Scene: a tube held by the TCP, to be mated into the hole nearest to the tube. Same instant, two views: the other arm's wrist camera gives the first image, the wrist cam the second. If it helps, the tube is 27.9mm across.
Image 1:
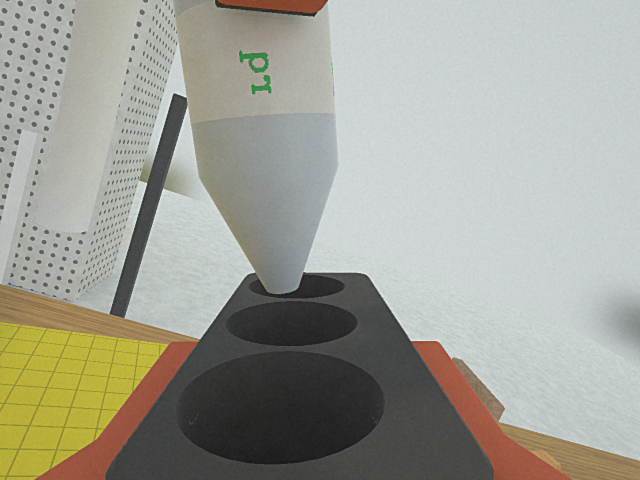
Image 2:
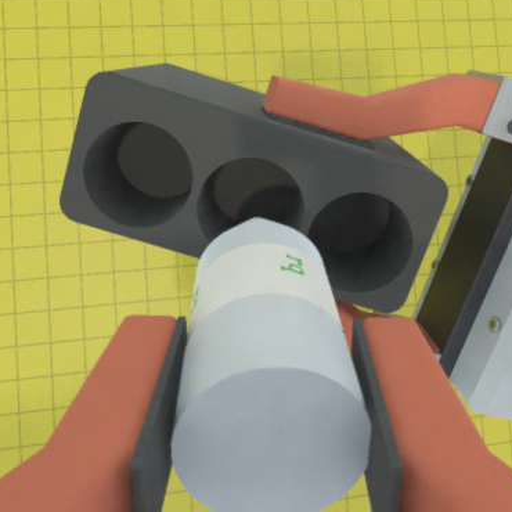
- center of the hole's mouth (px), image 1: (292, 319)
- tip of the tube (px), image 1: (282, 287)
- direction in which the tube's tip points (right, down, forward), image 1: [0.08, 0.97, 0.22]
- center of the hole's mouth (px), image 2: (250, 210)
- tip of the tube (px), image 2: (257, 229)
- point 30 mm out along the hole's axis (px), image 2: (244, 250)
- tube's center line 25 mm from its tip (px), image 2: (260, 280)
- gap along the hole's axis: 0.0082 m
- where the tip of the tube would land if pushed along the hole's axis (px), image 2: (258, 220)
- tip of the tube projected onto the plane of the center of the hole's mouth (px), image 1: (282, 324)

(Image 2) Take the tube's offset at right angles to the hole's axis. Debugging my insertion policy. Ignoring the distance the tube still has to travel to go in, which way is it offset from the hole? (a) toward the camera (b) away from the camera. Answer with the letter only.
b

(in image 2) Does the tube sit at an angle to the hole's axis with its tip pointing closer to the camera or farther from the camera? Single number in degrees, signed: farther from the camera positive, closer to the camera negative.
-6

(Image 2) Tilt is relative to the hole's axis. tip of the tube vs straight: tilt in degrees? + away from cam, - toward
-6°

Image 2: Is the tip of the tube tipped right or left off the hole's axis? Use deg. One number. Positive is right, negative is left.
-5

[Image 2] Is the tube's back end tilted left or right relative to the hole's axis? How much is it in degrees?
5° right
